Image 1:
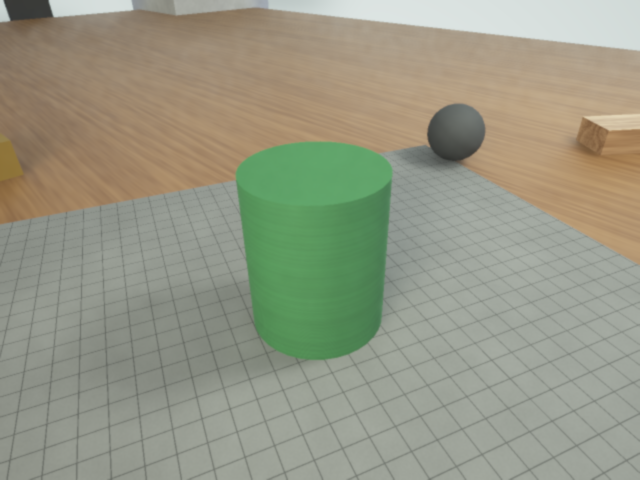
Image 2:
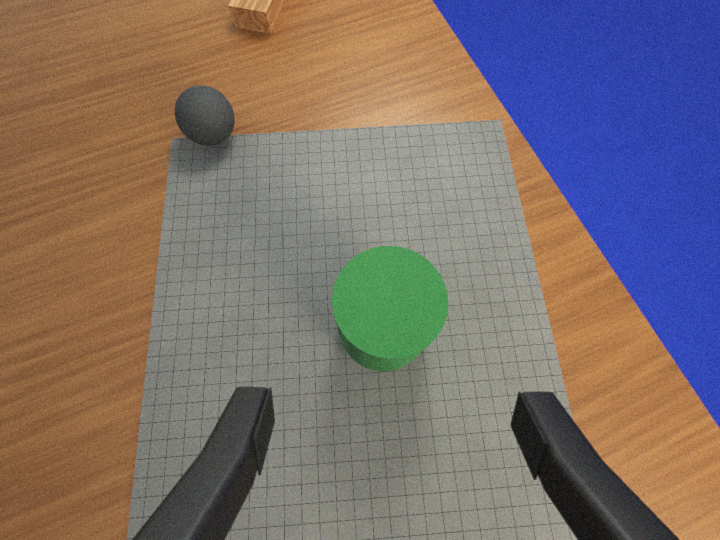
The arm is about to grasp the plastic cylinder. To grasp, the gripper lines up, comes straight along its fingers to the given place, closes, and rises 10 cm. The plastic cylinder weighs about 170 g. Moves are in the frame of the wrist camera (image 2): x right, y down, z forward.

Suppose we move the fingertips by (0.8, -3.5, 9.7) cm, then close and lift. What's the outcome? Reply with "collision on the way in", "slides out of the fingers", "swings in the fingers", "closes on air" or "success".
success

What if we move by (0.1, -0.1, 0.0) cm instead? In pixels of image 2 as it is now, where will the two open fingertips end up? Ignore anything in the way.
(278, 401) and (518, 405)

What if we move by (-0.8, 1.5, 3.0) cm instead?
(268, 416) and (458, 420)

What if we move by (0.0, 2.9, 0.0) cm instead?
(273, 503) and (514, 508)
